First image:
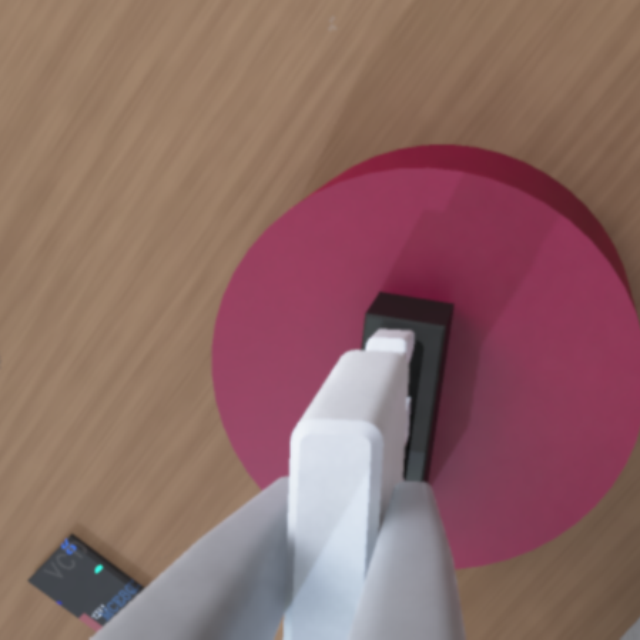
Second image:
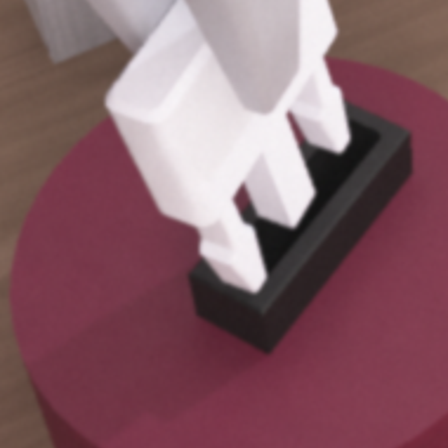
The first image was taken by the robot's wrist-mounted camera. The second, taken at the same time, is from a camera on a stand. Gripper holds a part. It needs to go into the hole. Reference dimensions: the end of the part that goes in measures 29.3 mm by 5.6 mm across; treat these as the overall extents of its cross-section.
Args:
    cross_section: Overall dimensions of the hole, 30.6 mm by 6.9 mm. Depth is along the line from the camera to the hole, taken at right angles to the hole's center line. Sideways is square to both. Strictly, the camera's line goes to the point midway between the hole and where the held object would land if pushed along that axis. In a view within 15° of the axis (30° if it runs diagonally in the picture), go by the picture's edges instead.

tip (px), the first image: [391, 413]
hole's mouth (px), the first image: [391, 426]
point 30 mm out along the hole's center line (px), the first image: [337, 557]
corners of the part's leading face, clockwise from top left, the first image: [377, 329], [414, 331], [405, 496], [368, 495]
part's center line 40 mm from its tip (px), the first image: [338, 563]
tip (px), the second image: [287, 206]
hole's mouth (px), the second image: [303, 198]
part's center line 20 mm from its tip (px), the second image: [253, 122]
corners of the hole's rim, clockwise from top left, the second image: [345, 115], [384, 134], [257, 288], [216, 266]
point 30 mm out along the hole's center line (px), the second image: [285, 51]
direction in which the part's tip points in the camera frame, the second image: [0.12, 0.67, 0.73]
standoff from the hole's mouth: 2 mm
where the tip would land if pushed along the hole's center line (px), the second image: [288, 215]
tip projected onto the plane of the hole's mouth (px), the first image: [394, 407]
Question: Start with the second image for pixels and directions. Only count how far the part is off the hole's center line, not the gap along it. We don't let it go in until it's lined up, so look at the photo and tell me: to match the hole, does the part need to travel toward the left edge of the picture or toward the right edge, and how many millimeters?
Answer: Toward the right edge, 2 mm
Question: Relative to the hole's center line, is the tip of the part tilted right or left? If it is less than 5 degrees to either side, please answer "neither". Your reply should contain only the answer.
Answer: right
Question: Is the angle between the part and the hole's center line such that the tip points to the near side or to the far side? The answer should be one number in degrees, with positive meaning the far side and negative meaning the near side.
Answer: 4
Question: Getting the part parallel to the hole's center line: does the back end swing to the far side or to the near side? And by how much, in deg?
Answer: far side, 4 degrees
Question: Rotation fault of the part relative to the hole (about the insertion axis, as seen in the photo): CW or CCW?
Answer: CCW
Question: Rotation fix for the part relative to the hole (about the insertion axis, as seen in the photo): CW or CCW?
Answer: CW
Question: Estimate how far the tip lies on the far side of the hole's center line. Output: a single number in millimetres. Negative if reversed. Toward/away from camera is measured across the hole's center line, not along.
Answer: -3
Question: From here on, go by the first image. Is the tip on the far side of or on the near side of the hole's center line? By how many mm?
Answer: near side, 3 mm
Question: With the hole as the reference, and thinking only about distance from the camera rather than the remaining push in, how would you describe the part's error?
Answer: Closer to the camera than the target
